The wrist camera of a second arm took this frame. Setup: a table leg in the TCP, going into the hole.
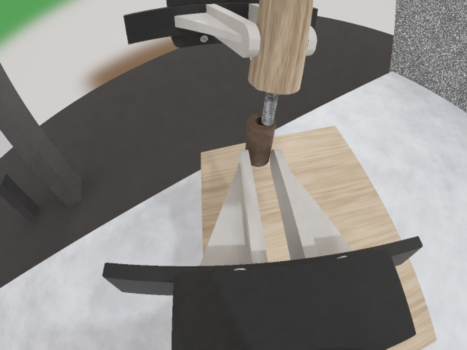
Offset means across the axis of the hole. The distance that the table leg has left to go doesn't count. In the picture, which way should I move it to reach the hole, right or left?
left
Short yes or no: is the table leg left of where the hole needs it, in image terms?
No
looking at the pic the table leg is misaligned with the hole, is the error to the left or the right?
to the right
